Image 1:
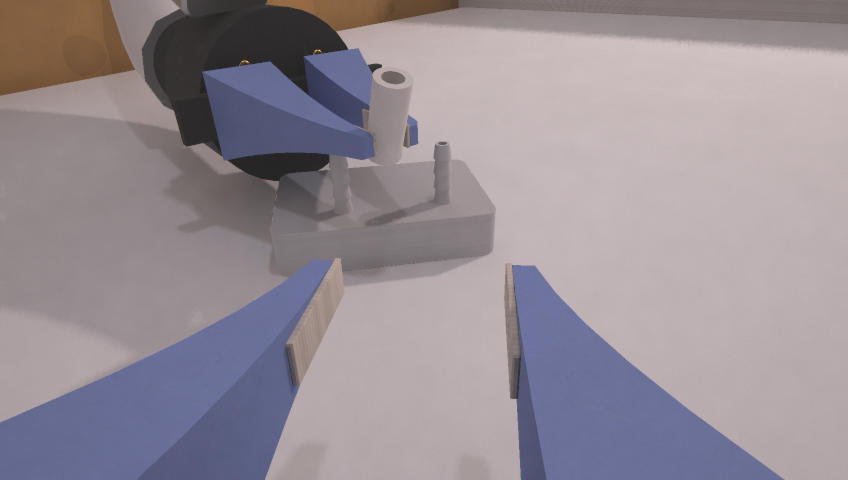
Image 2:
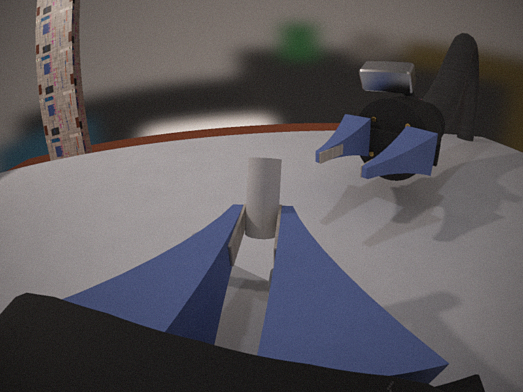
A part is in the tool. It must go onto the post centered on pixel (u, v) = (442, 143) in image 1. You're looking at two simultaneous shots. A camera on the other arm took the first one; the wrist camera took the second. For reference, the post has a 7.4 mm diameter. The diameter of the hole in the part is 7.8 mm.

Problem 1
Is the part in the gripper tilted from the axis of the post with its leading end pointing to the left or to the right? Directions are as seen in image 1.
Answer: Left

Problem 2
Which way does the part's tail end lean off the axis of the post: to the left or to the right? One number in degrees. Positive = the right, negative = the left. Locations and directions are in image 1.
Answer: +10

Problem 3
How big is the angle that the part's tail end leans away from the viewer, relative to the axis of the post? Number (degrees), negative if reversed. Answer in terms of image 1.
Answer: -17

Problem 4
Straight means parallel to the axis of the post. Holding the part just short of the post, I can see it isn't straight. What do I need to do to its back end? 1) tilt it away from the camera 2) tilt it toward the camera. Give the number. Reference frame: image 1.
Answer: 1

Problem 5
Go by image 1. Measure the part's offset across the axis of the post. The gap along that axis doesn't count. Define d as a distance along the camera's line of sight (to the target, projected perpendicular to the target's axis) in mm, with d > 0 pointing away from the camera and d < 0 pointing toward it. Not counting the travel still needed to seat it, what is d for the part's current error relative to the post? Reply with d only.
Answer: -16.0

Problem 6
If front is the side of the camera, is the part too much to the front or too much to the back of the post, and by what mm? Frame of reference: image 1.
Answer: Too much to the front, 16.0 mm.
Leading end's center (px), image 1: (383, 154)
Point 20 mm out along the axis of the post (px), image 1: (442, 90)
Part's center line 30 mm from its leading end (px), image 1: (393, 77)
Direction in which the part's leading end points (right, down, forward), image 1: [-0.15, 0.67, 0.73]
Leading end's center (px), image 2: (261, 235)
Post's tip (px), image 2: (197, 235)
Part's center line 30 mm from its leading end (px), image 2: (264, 159)
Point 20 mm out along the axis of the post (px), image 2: (190, 192)
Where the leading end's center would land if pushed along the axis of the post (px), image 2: (261, 239)
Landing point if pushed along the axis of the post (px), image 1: (383, 160)

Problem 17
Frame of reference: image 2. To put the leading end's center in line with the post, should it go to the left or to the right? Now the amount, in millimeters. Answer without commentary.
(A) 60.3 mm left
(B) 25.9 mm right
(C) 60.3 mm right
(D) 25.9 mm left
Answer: D

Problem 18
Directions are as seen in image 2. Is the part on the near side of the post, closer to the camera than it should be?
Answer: Yes

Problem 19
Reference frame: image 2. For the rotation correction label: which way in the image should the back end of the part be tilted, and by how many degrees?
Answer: Left, 8°
